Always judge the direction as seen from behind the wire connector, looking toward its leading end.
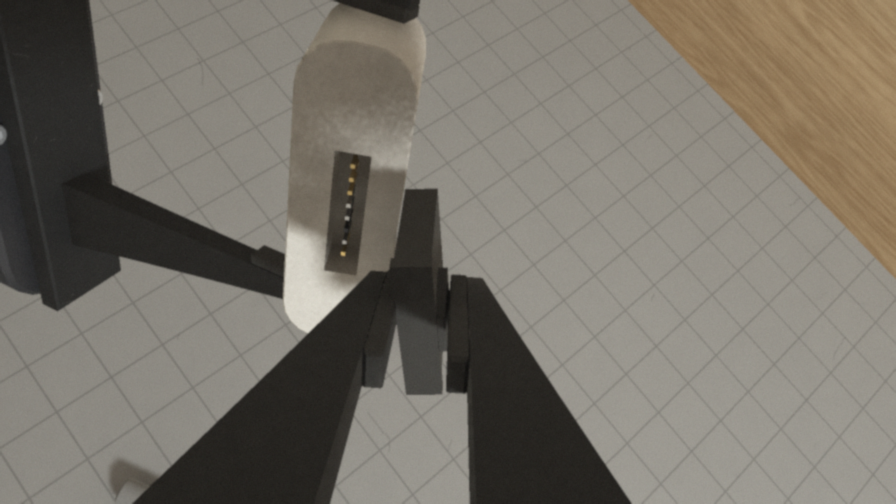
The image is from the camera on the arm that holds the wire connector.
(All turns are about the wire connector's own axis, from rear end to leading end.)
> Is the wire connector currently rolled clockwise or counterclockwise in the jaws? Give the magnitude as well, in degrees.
6 deg counterclockwise
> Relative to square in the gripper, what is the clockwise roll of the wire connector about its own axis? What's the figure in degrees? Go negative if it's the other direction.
-6
